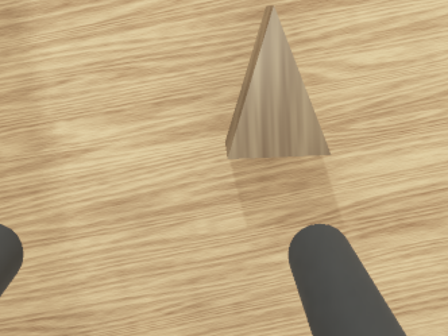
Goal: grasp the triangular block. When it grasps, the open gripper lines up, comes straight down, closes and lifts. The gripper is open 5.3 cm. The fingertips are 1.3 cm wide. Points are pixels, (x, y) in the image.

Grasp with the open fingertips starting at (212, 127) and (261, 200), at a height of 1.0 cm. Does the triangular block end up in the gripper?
No.
